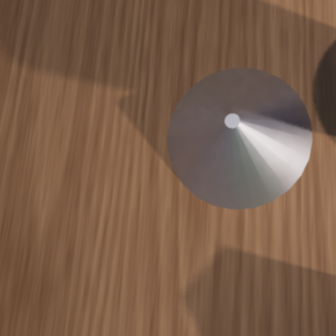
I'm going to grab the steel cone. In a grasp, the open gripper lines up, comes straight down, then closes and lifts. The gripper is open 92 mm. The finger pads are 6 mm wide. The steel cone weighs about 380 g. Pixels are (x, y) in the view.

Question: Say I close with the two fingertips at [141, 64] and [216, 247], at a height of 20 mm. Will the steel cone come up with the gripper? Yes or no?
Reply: No
